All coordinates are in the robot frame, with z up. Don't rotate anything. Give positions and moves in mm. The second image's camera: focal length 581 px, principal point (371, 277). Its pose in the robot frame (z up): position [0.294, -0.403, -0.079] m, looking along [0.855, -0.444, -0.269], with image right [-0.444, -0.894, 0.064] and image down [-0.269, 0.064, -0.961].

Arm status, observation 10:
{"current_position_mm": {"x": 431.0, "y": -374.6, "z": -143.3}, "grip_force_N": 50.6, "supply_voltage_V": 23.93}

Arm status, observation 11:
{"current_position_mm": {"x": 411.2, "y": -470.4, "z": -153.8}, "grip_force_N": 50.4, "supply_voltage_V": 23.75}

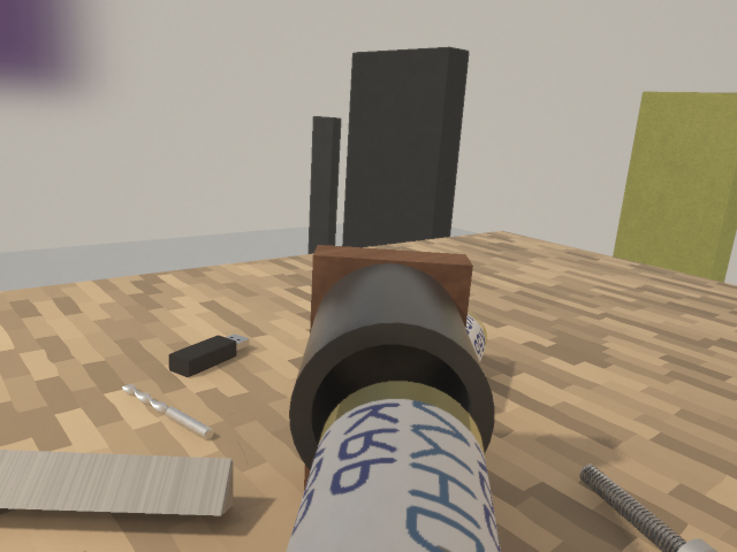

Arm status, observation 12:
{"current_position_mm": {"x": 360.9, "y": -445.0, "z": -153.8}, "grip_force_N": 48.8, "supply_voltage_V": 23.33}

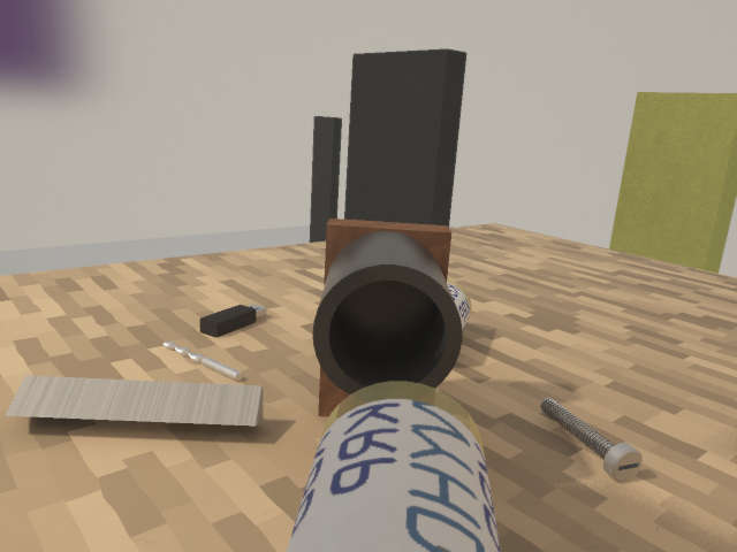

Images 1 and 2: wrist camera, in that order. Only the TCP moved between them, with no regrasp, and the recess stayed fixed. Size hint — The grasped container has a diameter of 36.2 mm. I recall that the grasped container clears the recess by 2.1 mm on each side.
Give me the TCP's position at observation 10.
{"x": 431.0, "y": -374.6, "z": -143.3}
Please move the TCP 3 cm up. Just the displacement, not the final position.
{"x": 0.0, "y": 0.0, "z": 30.0}
